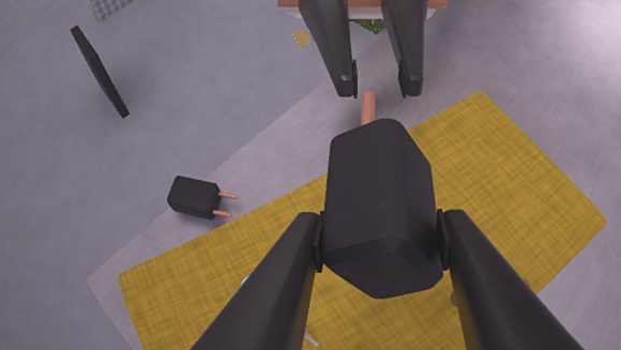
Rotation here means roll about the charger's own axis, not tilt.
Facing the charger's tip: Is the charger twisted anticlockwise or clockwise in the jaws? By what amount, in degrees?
27 deg clockwise
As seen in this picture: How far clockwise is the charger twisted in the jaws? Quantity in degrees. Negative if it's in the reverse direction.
-27
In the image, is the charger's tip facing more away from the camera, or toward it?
Away
